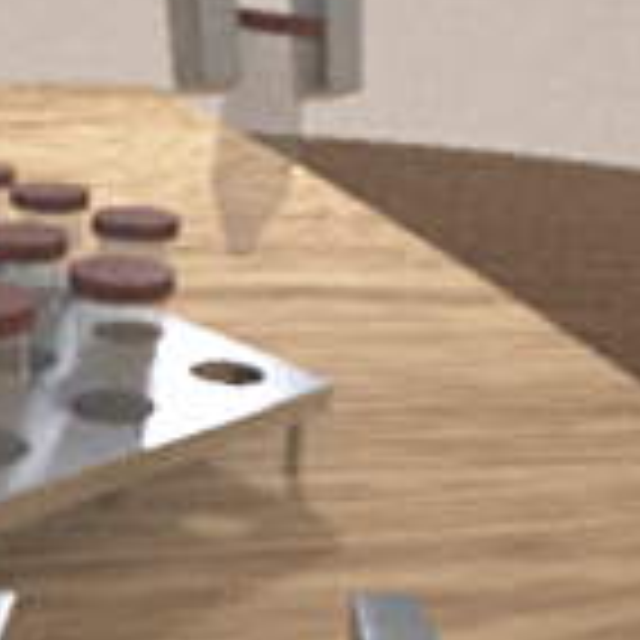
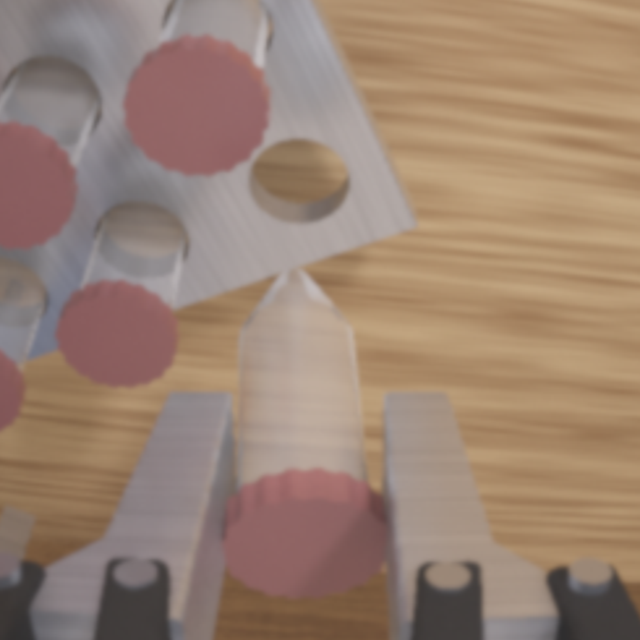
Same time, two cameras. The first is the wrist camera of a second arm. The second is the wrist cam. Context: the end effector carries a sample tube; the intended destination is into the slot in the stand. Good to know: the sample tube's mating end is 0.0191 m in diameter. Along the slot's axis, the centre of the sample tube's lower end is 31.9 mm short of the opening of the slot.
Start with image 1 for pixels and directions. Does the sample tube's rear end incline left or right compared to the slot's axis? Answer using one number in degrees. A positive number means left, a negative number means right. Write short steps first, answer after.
Tip at (238, 253)
50 mm back along its center line: (270, 53)
If it were straight, that would be at (258, 52)
The difference has a component of 12.4 px right
At about 4.31 px/mm, that's 12.4 / 4.31 = 2.9 mm
Its rear end leans asin(2.9 / 50) = 3° that way, so its tip points left
=> -3
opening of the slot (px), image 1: (226, 372)
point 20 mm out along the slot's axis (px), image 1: (233, 299)
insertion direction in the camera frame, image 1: [-0.09, 0.88, 0.47]
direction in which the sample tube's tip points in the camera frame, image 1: [-0.15, 0.88, 0.45]
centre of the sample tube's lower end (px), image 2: (293, 278)
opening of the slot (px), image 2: (299, 182)
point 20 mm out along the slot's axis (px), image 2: (295, 239)
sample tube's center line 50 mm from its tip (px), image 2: (303, 495)
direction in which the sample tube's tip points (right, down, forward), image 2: [-0.07, -0.64, 0.76]
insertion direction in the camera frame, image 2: [-0.01, -0.64, 0.77]
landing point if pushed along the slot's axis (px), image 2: (299, 182)
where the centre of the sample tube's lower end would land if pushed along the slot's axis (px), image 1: (226, 373)
